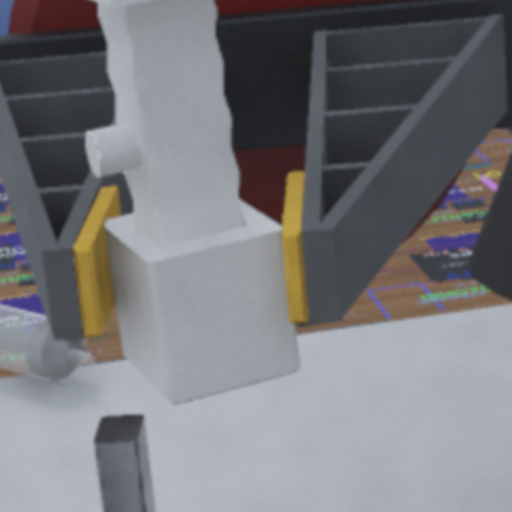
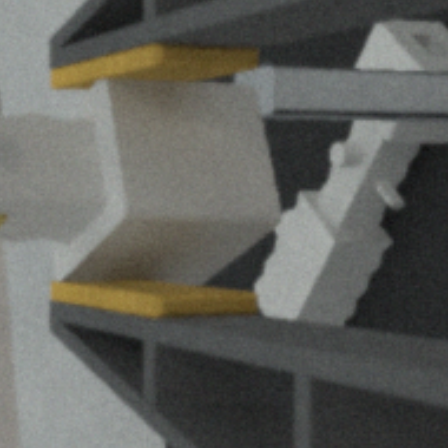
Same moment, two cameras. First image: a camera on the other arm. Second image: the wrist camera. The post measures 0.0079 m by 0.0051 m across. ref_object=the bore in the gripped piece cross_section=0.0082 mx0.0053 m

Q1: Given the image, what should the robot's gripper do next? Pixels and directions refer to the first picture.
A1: Swing the gripped piece's back end 2 degrees right, pivoting on its leading end. Roll it 24 degrees clockwise, as seen from its back end. Shift the gripped piece 11.0 mm left and 2.5 mm towards the camera. Then slide it straight on.
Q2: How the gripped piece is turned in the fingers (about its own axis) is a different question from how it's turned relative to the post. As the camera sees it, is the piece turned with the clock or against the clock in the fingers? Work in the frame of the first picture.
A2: against
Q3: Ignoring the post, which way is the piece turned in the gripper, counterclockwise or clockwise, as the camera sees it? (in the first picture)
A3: It's turned counterclockwise in the gripper.
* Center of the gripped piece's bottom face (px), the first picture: (210, 363)
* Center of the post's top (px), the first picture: (119, 428)
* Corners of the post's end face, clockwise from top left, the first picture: (101, 416), (145, 413), (137, 441), (92, 444)
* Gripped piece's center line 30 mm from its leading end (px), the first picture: (170, 105)
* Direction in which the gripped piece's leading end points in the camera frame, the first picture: [0.16, 0.92, 0.35]
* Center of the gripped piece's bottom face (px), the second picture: (226, 188)
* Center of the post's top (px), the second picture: (253, 92)
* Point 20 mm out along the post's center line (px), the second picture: (84, 87)
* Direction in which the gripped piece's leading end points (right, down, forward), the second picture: [0.96, 0.04, 0.27]
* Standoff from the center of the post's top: 5.6 mm
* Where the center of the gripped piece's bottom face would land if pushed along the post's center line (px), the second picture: (273, 189)
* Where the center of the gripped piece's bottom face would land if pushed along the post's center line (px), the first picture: (215, 409)
